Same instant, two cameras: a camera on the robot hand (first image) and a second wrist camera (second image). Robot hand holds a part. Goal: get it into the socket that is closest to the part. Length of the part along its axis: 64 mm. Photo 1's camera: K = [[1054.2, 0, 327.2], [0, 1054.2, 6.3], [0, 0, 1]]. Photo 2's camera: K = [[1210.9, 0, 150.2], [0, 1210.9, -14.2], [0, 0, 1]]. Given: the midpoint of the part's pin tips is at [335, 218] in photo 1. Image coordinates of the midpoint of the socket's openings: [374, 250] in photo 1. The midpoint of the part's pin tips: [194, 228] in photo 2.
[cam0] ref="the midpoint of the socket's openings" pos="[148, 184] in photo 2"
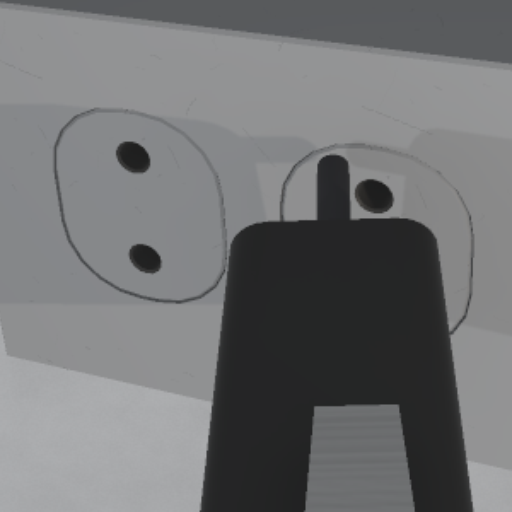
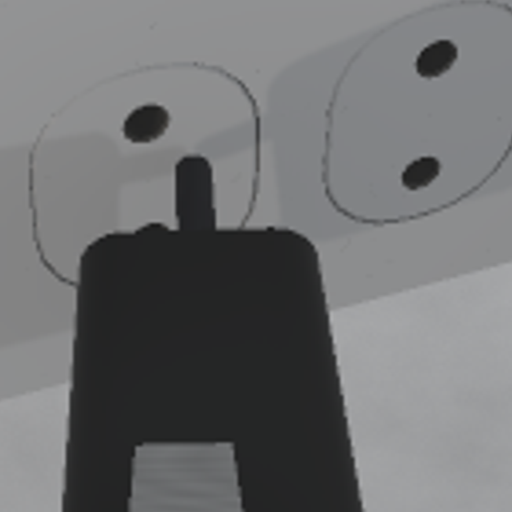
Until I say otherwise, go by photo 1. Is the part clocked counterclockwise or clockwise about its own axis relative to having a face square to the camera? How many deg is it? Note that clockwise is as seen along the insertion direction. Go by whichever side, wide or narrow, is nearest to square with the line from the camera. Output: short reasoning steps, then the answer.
Across its leading end, its midline runs from [320, 218] to [350, 217]
Square to the camera, that would run from [320, 218] to [350, 218]
So it's rolled about 1° counterclockwise
=> 1 degree counterclockwise
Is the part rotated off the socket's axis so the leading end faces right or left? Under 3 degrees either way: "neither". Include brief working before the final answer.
Leading end at [335, 218]
30 mm back along its center line: [337, 389]
If it were straight, that would be at [260, 367]
The difference has a component of 79.1 px right
At about 8.62 px/mm, that's 79.1 / 8.62 = 9.2 mm
Its rear end leans asin(9.2 / 30) = 18° that way, so its leading end points left
=> left
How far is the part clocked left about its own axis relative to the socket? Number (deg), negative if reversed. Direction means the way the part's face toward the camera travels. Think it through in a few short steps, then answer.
Across its leading end, its midline runs from [320, 218] to [350, 217]
Matched to the socket, that would run from [320, 218] to [350, 217]
So it's rolled about 0°
=> 0
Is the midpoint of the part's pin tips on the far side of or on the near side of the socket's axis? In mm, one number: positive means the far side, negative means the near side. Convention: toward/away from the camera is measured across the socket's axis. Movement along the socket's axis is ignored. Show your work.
Photo 1: leading end at [335, 218], socket at [374, 250]
Photo 2: leading end at [194, 228], socket at [148, 184]
Let g be the gap along the axis, d the offset away from photo 1's camera, and s the offset to the right in photo 1
s ≈ -7.0 mm
In photo 1 it looks -1.9 mm out along the axis: 0.65 g + 0.76 d + 0.03 s = -1.9
In photo 2 it looks 7.3 mm out along the axis: 0.71 g - 0.56 d - 0.42 s = 7.3
Solving: g = 2.6 mm, d = -4.5 mm
=> -4.5
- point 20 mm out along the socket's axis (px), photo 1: [333, 345]
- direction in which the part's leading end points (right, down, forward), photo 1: [0.00, -0.49, 0.87]
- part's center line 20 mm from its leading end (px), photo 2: [200, 350]
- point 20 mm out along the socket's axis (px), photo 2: [204, 306]
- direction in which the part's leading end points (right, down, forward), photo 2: [0.00, -0.49, 0.87]
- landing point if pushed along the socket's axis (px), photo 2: [187, 214]
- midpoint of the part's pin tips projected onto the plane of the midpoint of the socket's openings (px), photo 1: [340, 207]
